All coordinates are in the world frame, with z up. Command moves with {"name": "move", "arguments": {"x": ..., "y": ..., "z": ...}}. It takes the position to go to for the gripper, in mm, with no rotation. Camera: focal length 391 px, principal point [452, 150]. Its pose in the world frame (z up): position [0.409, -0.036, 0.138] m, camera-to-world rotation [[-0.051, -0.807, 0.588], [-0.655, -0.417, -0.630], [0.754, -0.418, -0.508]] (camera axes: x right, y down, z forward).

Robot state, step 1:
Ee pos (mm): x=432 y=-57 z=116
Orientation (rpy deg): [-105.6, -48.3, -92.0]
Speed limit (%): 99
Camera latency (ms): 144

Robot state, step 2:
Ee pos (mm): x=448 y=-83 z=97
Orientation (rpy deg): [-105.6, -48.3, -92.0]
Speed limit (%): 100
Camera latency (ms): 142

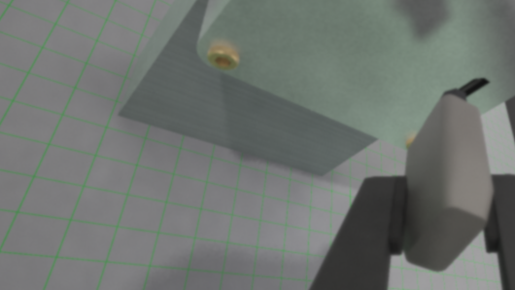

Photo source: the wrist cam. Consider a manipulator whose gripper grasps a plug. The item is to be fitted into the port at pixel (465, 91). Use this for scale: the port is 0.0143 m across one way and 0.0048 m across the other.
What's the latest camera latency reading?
142 ms

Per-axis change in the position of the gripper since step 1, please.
x=16 y=-26 z=-19

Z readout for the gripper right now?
97 mm

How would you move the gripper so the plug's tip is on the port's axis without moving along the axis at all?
{"name": "move", "arguments": {"x": 450, "y": -96, "z": 96}}
